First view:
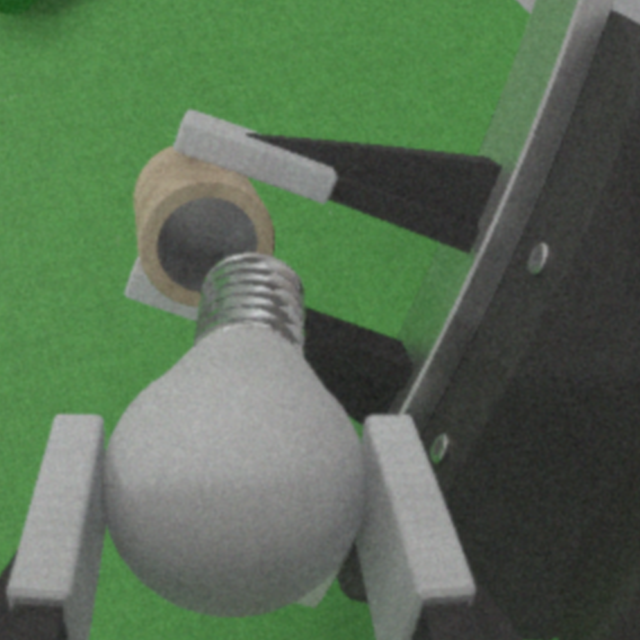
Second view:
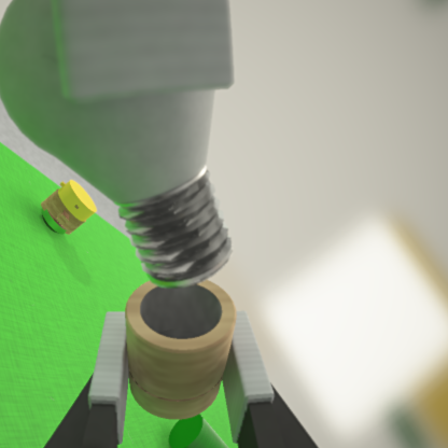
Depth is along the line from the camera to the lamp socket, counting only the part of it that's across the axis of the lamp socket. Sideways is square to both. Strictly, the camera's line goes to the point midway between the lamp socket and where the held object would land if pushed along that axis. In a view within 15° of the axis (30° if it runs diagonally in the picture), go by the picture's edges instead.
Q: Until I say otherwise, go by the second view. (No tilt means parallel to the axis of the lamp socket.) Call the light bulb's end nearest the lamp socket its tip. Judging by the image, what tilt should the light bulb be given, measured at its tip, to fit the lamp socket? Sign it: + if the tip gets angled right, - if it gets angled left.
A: -21°
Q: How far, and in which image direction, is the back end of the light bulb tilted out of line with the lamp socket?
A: 21° to the left
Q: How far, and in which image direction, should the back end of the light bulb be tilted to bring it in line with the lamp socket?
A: 21° to the right
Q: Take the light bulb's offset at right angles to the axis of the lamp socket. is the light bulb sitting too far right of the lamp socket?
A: yes
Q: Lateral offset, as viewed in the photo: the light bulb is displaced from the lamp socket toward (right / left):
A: Right
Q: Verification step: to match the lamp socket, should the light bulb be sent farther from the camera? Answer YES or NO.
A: YES
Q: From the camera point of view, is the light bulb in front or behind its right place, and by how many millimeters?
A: In front, 4.6 mm
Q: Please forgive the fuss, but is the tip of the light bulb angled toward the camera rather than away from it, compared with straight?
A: Yes
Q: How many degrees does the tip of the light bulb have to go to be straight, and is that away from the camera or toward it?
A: 4°, away from the camera
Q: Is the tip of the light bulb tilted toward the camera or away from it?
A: toward
